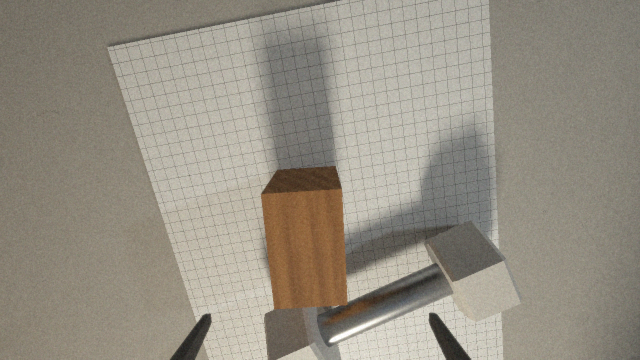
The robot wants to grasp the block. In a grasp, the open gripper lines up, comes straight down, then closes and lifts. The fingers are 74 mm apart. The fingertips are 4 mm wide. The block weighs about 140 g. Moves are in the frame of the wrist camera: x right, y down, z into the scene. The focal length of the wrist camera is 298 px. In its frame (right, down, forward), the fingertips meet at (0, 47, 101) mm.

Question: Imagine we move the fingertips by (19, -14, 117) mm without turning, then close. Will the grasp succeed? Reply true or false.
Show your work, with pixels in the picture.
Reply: Open fingertips: (295, 224) and (396, 224)
Their height above the table: 22 mm
Way in: a finger hits the block at (290, 255).
Answer: false

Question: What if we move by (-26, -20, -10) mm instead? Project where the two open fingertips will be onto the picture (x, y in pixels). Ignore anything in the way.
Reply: (113, 266) and (356, 266)

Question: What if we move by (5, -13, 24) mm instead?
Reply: (244, 260) and (421, 259)

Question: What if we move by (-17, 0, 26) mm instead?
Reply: (193, 289) and (366, 288)
